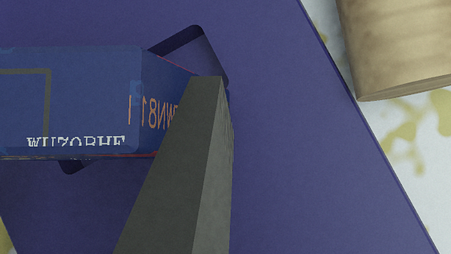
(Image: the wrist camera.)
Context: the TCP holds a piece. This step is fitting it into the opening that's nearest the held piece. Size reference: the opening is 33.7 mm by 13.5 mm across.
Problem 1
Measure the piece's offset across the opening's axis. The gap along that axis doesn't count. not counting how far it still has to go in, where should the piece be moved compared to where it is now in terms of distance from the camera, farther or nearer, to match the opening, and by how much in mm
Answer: farther, 3.4 mm

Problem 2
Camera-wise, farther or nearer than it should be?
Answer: Nearer

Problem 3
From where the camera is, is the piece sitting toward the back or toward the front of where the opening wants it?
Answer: front

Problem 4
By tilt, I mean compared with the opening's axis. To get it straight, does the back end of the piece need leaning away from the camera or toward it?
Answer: Away from the camera

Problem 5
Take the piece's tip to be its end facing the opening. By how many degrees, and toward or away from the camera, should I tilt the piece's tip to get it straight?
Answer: 2 degrees, toward the camera.

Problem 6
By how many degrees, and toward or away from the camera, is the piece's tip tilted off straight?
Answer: 2 degrees, away from the camera.

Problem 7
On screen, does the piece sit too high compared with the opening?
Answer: No

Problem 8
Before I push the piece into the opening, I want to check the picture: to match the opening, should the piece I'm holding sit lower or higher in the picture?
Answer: higher

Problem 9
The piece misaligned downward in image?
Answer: Yes

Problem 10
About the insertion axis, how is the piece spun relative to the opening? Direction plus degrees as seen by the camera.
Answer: CW 28°
